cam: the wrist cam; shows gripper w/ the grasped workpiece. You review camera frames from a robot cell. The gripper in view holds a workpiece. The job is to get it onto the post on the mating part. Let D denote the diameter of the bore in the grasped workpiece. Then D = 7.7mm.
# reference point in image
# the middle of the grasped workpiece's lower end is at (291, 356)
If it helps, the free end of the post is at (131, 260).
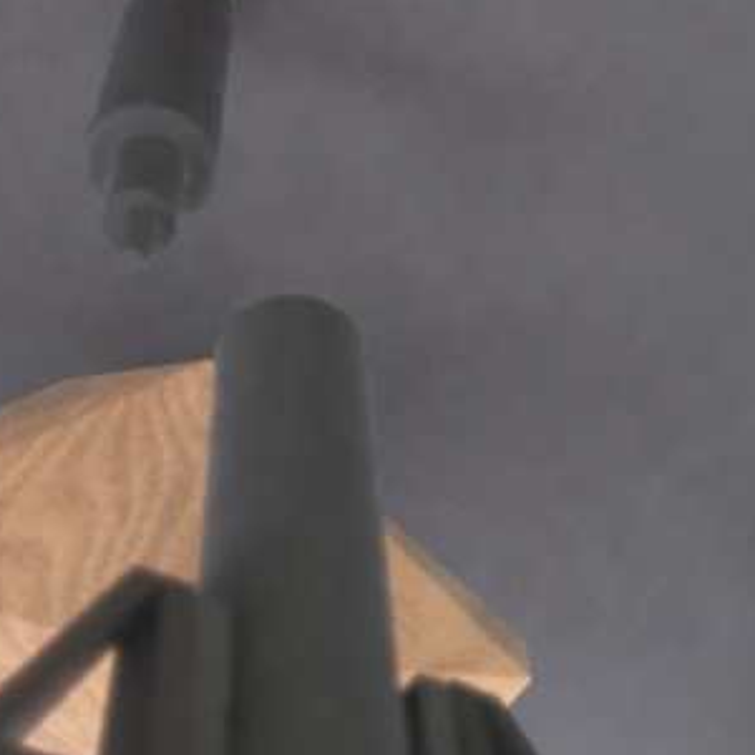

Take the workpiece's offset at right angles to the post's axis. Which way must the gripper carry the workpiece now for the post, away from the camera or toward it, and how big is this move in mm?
Toward the camera, 7 mm.
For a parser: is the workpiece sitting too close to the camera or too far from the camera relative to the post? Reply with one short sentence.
It is too far from the camera.
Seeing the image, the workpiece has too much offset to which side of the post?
The right
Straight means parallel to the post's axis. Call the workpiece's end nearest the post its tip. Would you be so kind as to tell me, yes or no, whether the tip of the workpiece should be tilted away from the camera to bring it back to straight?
No
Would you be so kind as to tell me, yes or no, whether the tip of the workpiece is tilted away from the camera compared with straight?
Yes
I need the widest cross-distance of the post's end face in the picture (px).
27
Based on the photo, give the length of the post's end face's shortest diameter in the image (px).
22
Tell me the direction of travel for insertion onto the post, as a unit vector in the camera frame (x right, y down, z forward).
[-0.05, -0.62, 0.79]
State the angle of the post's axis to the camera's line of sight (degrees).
33.5
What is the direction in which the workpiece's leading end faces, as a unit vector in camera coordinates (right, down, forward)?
[-0.06, -0.59, 0.81]
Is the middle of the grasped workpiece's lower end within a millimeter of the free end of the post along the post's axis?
Yes
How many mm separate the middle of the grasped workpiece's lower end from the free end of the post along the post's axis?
0 mm
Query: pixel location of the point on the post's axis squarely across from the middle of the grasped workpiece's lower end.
(131, 262)
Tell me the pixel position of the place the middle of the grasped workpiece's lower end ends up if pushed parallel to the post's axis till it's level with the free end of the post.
(291, 354)
